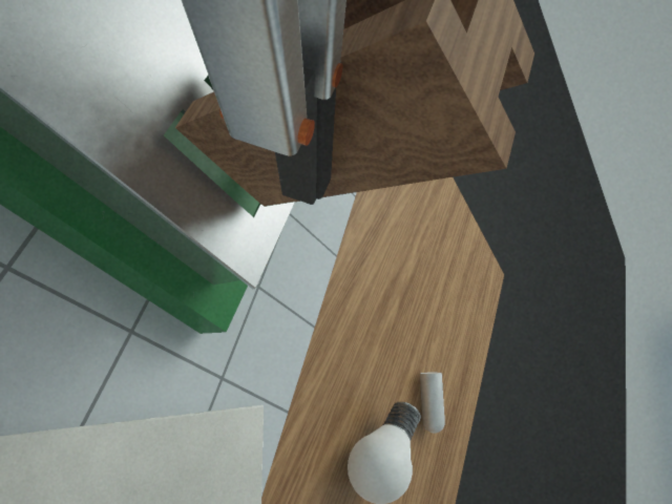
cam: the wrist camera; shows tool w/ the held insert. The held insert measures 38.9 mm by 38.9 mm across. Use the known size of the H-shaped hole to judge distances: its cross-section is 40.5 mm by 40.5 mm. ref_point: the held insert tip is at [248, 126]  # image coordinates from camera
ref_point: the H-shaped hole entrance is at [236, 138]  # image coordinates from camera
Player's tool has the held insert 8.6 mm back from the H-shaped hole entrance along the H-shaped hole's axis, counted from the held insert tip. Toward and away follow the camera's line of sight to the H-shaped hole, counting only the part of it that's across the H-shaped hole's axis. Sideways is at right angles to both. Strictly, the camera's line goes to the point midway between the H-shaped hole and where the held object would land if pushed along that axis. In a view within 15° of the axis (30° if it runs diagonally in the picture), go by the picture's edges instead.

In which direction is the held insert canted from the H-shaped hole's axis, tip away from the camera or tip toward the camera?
away

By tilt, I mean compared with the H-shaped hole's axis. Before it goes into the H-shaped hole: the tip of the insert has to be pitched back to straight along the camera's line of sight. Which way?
Toward the lens

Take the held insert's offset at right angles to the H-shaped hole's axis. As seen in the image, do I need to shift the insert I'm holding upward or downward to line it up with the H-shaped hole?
downward

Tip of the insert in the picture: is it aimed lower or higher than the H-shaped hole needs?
higher

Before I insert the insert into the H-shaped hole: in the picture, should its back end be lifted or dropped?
Lifted
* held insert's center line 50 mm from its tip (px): [364, 85]
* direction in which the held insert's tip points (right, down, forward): [-0.74, 0.04, 0.67]
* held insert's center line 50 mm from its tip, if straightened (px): [367, 68]
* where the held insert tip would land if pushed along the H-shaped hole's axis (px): [232, 134]
